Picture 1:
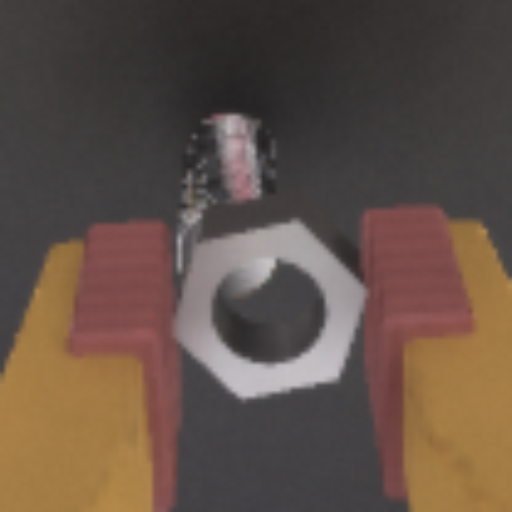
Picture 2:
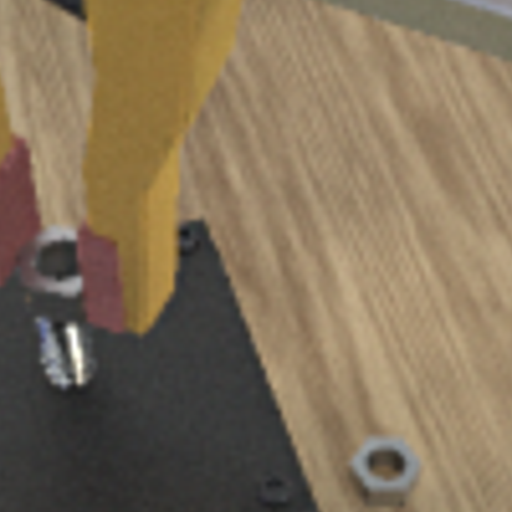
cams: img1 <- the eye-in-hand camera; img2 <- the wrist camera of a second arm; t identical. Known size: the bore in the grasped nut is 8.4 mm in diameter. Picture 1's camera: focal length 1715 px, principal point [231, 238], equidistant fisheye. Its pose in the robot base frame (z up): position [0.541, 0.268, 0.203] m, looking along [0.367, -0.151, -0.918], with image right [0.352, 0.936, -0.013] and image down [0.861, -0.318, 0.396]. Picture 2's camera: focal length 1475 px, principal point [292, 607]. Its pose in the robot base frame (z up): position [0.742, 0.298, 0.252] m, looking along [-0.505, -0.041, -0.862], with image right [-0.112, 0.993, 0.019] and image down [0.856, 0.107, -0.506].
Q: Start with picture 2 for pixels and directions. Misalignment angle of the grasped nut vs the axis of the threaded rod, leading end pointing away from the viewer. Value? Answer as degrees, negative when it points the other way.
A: -1.6
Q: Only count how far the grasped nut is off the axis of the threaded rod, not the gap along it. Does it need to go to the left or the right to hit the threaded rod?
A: left
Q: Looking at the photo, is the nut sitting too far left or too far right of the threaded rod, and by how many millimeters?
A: Too far right, 1.7 mm
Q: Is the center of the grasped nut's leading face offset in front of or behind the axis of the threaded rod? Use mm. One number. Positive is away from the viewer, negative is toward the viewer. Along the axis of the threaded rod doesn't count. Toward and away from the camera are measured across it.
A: -3.3
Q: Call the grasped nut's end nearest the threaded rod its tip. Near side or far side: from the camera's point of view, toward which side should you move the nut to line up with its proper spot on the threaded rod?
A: Far side
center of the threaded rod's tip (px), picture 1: [227, 253]
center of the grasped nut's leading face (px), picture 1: [270, 274]
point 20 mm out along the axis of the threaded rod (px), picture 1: [222, 378]
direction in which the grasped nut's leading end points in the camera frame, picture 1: [0.04, -0.38, 0.92]
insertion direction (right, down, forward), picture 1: [0.01, -0.40, 0.92]
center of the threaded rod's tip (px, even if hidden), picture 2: [55, 279]
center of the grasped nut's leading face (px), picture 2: [68, 292]
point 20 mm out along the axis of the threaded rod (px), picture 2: [38, 180]
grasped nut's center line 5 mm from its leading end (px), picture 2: [64, 268]
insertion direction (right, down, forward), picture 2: [-0.02, 0.51, 0.86]
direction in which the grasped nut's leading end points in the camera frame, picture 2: [0.00, 0.53, 0.85]
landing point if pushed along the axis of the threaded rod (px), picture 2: [68, 294]
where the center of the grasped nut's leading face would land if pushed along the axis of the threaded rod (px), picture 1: [270, 272]
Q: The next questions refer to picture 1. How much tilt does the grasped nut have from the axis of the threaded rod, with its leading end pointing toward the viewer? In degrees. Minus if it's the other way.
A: -0.8
